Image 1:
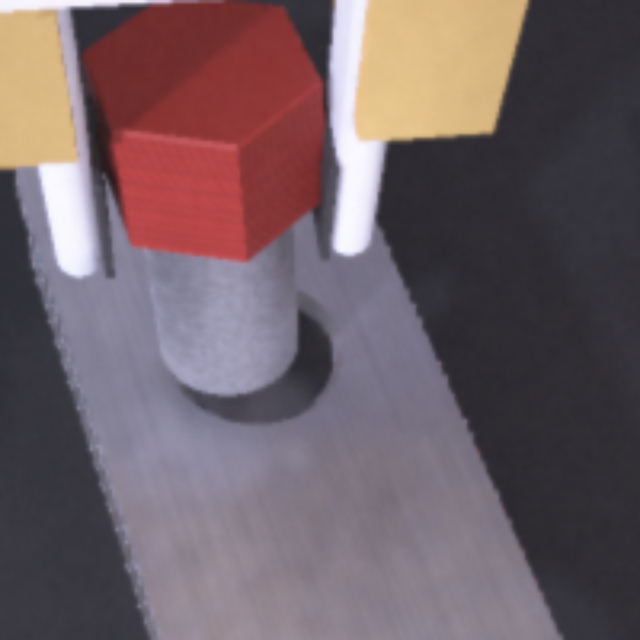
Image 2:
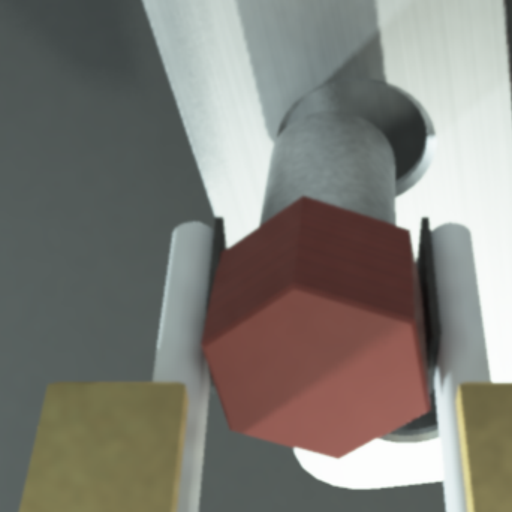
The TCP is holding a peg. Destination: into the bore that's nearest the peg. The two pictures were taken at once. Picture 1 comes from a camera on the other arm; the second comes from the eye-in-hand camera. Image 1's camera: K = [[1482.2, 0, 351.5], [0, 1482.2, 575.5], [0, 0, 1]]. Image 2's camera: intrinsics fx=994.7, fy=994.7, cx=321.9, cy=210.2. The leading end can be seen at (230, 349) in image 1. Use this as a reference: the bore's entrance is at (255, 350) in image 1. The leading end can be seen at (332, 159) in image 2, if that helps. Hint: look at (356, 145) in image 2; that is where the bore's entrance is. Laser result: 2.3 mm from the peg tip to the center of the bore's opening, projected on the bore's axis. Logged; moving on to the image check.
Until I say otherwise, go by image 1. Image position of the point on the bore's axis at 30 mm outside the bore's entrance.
(255, 218)
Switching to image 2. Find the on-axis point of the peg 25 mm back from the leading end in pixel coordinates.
(326, 249)
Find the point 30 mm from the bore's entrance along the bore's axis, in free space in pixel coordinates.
(361, 270)
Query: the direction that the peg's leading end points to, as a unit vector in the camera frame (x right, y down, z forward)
[0.04, -0.56, 0.83]
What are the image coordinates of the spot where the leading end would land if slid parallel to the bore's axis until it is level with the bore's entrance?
(332, 151)
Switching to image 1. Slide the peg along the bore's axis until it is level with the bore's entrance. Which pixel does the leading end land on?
(230, 358)
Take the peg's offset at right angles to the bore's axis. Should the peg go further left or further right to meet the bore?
right
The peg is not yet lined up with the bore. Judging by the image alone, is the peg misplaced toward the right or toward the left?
Toward the left
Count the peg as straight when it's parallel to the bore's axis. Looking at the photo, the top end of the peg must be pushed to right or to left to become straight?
right
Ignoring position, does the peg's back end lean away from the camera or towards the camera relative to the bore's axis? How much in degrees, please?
5° away
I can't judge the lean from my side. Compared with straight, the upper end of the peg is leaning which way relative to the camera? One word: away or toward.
away
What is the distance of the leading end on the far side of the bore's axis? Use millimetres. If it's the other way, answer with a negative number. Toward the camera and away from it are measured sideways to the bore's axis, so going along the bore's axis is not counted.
-2
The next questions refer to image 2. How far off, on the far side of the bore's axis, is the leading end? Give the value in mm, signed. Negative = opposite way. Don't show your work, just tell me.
1
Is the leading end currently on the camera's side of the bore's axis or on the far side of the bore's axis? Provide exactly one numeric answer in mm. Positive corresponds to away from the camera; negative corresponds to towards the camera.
1
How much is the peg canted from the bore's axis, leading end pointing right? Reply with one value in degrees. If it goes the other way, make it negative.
2
